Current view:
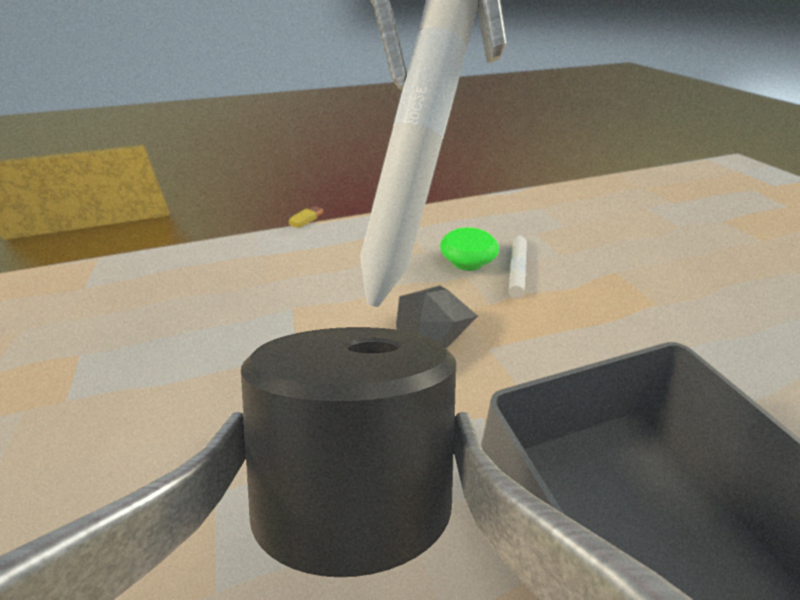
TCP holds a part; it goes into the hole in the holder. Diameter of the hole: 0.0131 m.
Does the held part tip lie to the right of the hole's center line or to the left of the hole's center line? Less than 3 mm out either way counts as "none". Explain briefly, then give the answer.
Tip at x=372, y=305, hole at x=372, y=345
Gap along the axis ≈ 10.6 mm
Pushed straight in, it lands at x=372, y=345
Its miss has a component of 0.1 px to the left
Scale that way ≈ 3.83 px/mm
Offset = 0.1 / 3.83 = 0.0 mm
=> none
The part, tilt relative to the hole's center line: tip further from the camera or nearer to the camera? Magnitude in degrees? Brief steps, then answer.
If it were straight, the part would be seen about 79° from end-on
It's seen about 84° from end-on
Its back end leans 84 - 79 = 5° further from the camera, so its tip points nearer to the camera
=> nearer, 5°
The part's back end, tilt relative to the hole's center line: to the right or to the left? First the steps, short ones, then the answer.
Tip at x=372, y=305
50 mm back along its center line: x=423, y=111
If it were straight, that would be at x=371, y=98
The difference has a component of 52.8 px to the right
At about 4.11 px/mm, that's 52.8 / 4.11 = 12.8 mm
Its back end leans asin(12.8 / 50) = 15° that way, so its tip points to the left
=> right
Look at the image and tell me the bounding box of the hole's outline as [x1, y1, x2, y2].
[348, 338, 397, 352]
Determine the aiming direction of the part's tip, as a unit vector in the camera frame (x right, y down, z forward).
[-0.26, 0.96, 0.08]
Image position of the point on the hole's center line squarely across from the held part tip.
x=372, y=305
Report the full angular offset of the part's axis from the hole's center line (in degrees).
15°
